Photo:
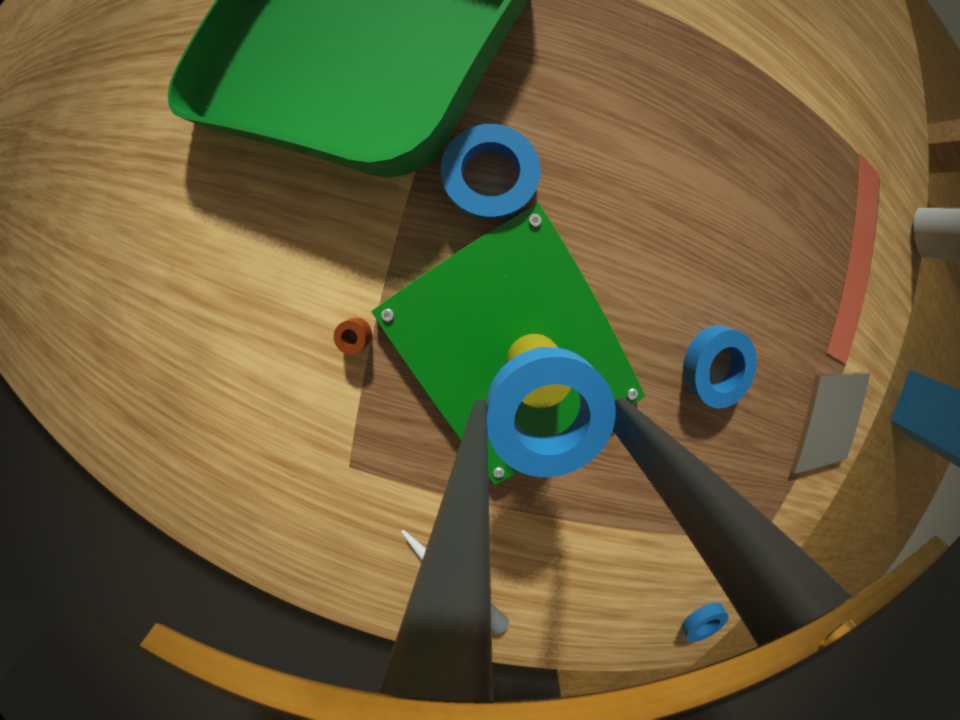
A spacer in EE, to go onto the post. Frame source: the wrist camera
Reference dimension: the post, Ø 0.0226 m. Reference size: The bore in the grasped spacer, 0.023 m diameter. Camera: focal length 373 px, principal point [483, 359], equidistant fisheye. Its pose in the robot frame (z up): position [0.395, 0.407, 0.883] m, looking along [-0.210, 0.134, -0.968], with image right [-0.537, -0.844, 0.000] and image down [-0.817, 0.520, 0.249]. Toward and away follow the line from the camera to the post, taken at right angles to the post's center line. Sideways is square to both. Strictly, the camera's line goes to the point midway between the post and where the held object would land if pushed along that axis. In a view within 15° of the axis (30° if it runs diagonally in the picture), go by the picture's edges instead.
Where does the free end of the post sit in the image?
[542, 378]
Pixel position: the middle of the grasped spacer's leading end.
[546, 405]
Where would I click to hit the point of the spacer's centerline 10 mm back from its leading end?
[551, 417]
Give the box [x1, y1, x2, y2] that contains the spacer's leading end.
[486, 347, 603, 457]
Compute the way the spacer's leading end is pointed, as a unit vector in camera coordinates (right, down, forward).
[0.00, -0.25, 0.97]
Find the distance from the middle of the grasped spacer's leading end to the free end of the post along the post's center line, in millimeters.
13 mm
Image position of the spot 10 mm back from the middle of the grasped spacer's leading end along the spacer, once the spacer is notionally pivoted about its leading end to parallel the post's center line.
[551, 417]
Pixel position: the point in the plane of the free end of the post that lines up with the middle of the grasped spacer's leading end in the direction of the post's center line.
[540, 392]
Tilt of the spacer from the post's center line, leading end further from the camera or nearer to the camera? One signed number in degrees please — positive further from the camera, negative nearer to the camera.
0.0
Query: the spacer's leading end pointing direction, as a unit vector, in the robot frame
[0.00, 0.00, -1.00]
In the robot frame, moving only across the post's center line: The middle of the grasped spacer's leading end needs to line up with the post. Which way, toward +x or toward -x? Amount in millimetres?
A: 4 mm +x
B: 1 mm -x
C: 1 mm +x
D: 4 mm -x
A
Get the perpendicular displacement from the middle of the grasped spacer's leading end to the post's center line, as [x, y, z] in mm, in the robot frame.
[4.2, -3.3, 0.0]
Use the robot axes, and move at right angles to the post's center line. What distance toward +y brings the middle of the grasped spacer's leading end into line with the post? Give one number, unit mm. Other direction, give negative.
-3
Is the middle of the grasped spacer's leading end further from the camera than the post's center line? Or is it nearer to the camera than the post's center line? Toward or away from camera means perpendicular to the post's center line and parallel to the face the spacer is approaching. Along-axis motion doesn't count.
Further
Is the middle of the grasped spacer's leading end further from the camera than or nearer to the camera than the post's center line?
Further
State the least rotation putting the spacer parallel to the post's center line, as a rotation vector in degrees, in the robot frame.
[0, 0, 0]
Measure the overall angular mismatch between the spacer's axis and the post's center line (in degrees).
0.0 degrees
